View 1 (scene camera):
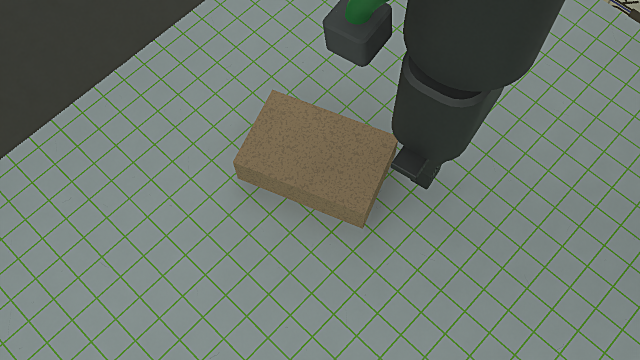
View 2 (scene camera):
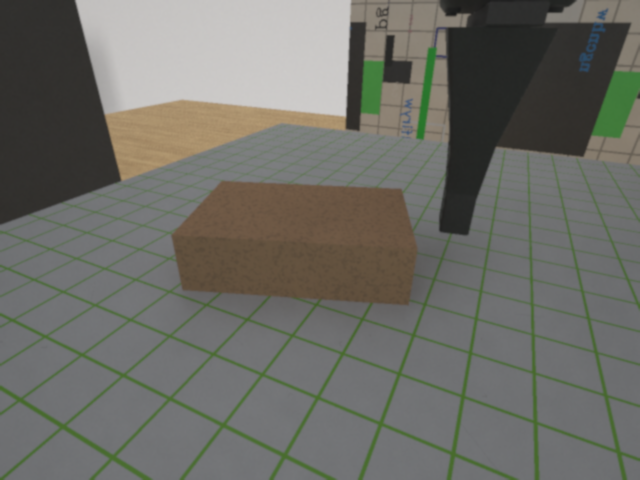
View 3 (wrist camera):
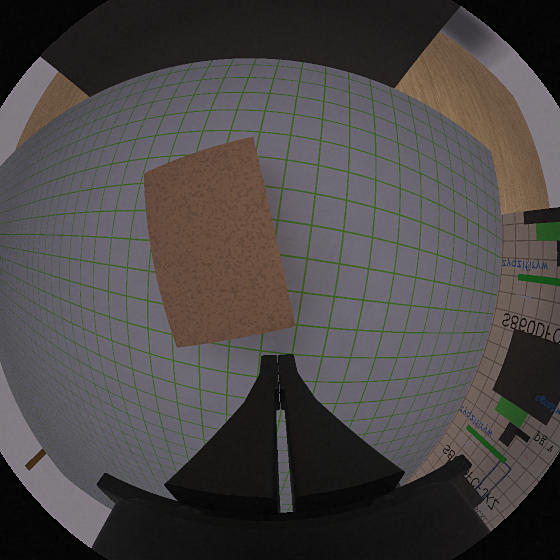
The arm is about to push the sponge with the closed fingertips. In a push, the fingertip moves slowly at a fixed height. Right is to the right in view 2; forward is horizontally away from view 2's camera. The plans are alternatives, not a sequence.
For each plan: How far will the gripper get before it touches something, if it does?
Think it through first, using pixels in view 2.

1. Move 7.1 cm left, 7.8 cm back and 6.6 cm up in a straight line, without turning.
Path of the gripper's tip: (452, 226) to (304, 123)
Height above the table: 1.4 cm to 7.9 cm
Nothing is in the way.
Answer: All the way

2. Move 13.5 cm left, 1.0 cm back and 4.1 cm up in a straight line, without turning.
Path of the gripper's tip: (452, 226) to (159, 146)
Height above the table: 1.4 cm to 5.5 cm
After 1.9 cm, a finger hits the sponge at (405, 207).
Answer: About 1.9 cm

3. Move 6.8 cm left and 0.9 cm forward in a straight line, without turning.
Path of the gripper's tip: (452, 226) to (316, 217)
Height above the table: 1.4 cm to 1.4 cm
After 1.8 cm, a finger hits the sponge at (404, 204).
Answer: About 1.8 cm

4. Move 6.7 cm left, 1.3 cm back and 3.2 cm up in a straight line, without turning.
Path of the gripper's tip: (452, 226) to (321, 172)
Height above the table: 1.4 cm to 4.5 cm
After 2.1 cm, a finger hits the sponge at (406, 209).
Answer: About 2.1 cm
